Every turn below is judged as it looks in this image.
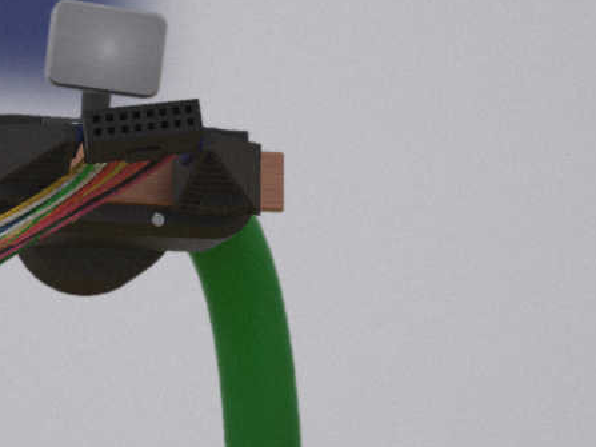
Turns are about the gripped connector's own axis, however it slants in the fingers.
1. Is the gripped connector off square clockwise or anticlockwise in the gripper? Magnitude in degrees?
anticlockwise, 9°
